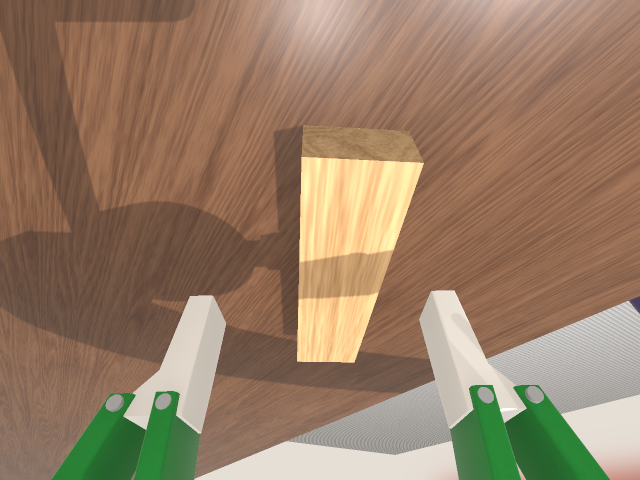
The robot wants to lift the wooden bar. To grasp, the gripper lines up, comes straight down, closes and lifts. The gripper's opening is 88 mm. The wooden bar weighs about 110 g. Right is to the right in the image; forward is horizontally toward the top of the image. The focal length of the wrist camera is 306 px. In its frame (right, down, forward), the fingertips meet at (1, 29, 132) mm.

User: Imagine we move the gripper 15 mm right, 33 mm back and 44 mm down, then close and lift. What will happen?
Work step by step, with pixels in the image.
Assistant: Open fingertips: (273, 275) and (418, 272)
Their height above the table: 6 mm
Way in: clear.
The fingers overlap it by 18 mm from their tips.
Width at the pads: 44 mm
Once gripped, the pads press on it head-on.
Weight: about 110 g
Center of mass: (336, 280), 3 mm horizontally from the middle of where it's gripped
The pads can hold that.
Answer: It's held firmly, and lifts cleanly.

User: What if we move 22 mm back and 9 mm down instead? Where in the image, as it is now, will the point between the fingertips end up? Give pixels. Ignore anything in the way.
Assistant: (321, 316)

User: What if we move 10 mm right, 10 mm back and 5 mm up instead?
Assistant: (344, 330)

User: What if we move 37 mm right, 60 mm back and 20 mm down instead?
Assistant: (380, 332)
